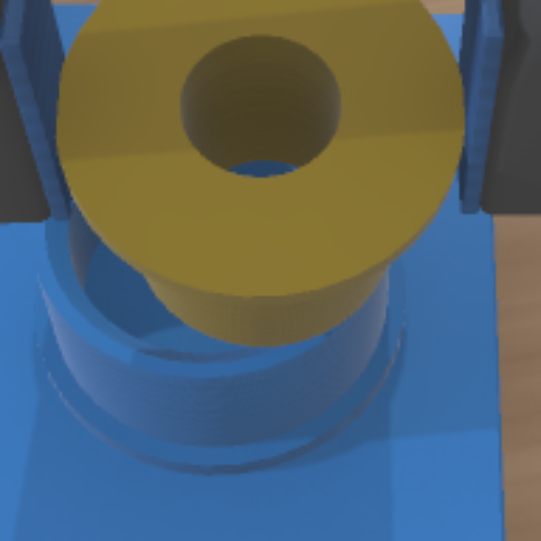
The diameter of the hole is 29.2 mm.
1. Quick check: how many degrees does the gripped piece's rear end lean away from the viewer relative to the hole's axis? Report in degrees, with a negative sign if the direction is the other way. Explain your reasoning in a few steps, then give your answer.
If it were straight, the gripped piece would be seen about 32° from end-on
It's seen about 24° from end-on
Its rear end leans 32 - 24 = 8° toward the viewer, so its lower end points away from the viewer
=> -8
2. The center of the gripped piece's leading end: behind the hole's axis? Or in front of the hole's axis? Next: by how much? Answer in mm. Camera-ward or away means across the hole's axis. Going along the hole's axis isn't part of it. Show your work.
Lower end at (264, 222), hole at (211, 213)
Gap along the axis ≈ 7.5 mm
Pushed straight in, it lands at (267, 263)
Its miss has a component of 55.7 px toward the viewer
Scale that way ≈ 8.64 px/mm
Offset = 55.7 / 8.64 = 6.4 mm
=> in front, 6.4 mm
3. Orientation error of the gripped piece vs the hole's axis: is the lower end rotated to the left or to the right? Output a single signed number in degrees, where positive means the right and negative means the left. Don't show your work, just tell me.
-1
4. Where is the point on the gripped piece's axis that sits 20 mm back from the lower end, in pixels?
(261, 121)
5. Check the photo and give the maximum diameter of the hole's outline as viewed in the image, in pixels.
292 px
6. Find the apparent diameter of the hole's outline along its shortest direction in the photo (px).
244 px
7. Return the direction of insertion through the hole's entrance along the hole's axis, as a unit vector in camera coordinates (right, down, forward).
[0.00, 0.60, 0.80]
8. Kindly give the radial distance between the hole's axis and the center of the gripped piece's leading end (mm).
8.2 mm
